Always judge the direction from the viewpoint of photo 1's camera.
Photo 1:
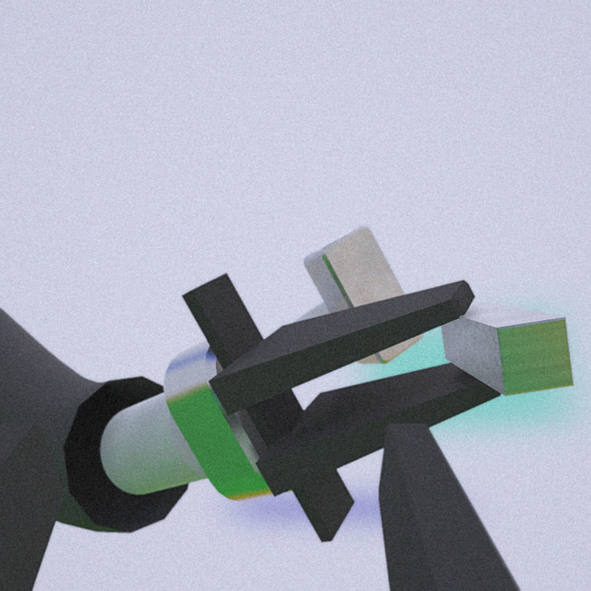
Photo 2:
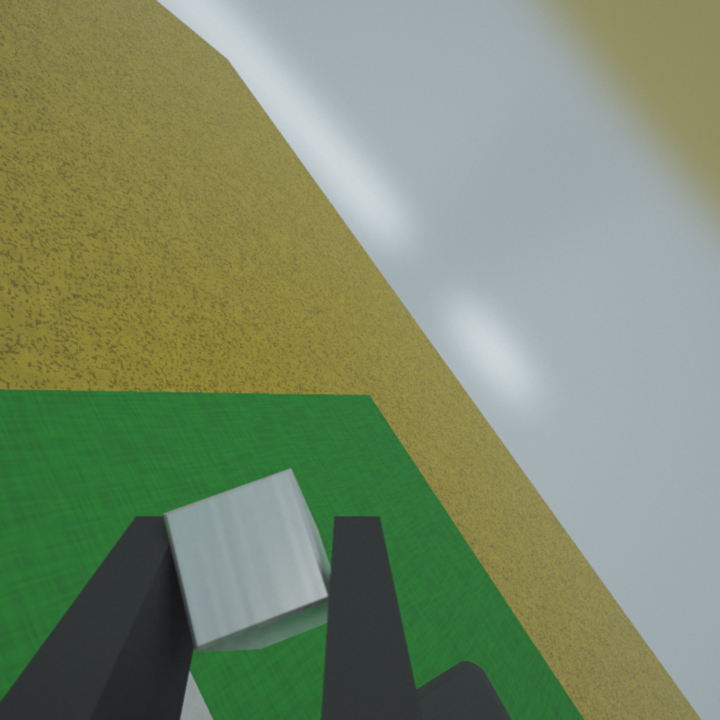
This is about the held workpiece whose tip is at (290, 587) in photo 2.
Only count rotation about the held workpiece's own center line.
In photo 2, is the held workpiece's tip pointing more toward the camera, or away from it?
Away

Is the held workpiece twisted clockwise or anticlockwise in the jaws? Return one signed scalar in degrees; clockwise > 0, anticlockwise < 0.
+20.0

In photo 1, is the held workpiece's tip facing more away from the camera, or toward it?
Toward
